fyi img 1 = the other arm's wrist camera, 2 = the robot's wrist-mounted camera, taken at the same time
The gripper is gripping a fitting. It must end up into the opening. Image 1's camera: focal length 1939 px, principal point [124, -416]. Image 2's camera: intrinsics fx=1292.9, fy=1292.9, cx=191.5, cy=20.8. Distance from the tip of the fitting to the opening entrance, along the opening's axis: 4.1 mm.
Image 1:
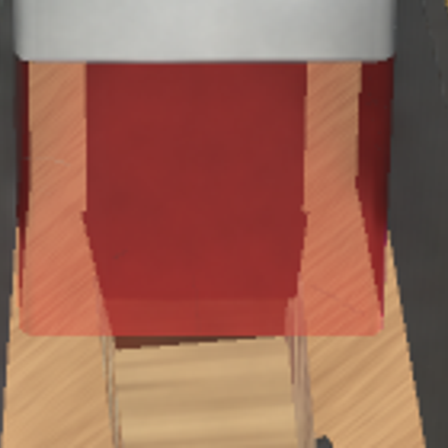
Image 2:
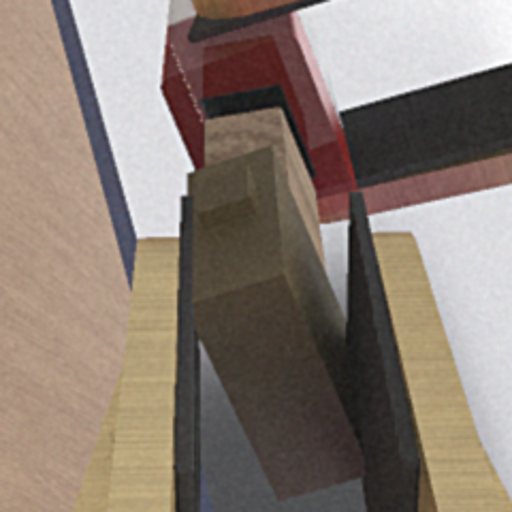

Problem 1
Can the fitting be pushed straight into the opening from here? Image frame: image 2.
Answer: Not yet. Tilt the fitting's rear end 6° nearer to the camera, pivoting on its leading end. Then slide it straight in.
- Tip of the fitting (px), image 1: [197, 302]
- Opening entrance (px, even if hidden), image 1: [196, 254]
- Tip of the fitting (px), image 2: [262, 158]
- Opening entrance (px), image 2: [261, 144]
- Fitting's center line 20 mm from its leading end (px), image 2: [269, 250]
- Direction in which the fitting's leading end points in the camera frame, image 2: [0.01, -0.42, 0.91]
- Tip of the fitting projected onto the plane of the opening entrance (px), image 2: [261, 144]
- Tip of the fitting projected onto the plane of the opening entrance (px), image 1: [197, 254]
